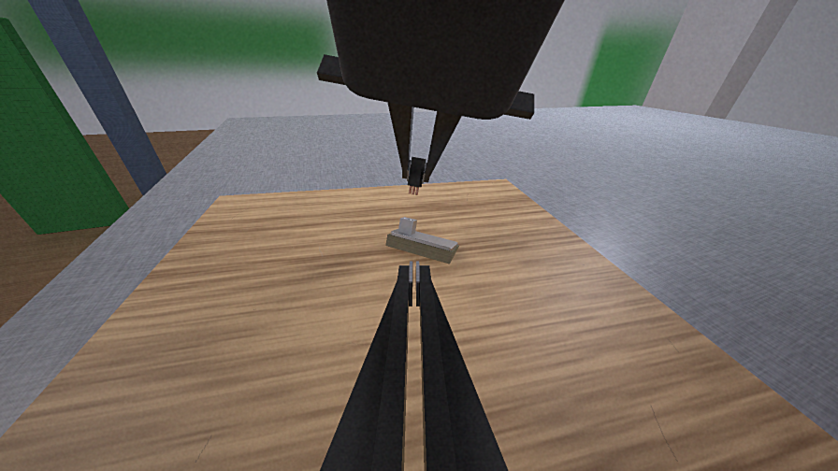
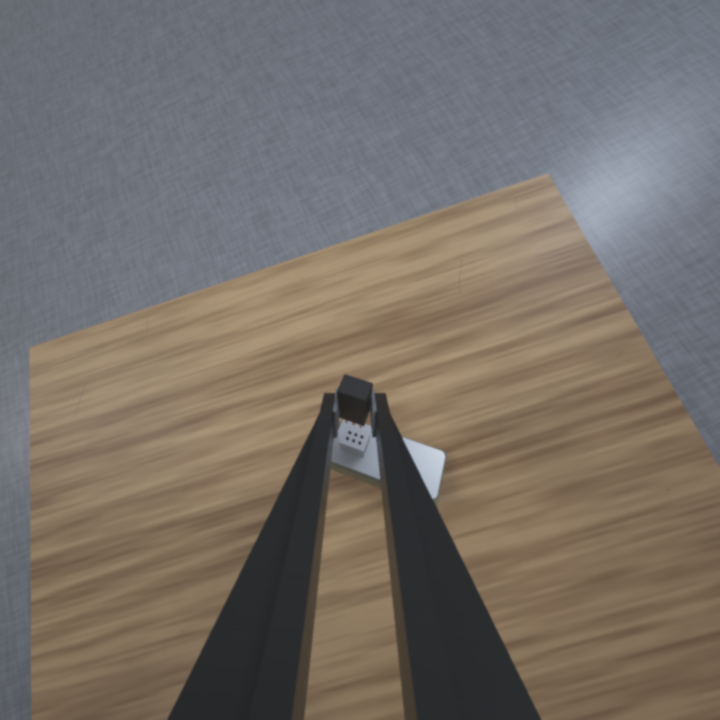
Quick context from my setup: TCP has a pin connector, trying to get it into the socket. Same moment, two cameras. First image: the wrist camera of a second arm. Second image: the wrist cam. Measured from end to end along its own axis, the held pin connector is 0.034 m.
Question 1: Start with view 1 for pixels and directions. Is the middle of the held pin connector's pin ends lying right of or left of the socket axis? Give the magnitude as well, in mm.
0 mm
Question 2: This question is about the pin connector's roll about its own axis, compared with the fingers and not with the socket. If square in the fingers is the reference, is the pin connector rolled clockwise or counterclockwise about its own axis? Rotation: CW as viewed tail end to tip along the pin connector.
Clockwise
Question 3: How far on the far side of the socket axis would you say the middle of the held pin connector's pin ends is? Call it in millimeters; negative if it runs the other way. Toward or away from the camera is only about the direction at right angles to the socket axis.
0
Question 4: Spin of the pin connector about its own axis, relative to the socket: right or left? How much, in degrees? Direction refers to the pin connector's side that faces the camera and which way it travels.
0°
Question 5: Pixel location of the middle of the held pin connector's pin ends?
x=413, y=194
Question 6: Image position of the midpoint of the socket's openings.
x=408, y=219
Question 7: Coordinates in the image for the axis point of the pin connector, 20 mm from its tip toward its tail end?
x=416, y=173
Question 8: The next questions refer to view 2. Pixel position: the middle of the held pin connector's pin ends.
x=354, y=420
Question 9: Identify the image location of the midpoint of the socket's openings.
x=354, y=437
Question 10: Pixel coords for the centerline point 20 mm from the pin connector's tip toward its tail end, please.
x=354, y=403
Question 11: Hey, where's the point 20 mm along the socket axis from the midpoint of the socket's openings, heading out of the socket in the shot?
x=354, y=424
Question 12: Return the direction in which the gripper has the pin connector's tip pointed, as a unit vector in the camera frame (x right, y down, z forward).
[-0.02, 0.54, 0.84]
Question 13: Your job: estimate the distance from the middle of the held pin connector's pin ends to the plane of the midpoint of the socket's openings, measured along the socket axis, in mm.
24
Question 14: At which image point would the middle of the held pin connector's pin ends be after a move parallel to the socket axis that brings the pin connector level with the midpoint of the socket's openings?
x=355, y=437
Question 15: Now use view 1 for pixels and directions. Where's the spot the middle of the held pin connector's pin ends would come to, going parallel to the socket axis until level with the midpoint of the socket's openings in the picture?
x=409, y=219
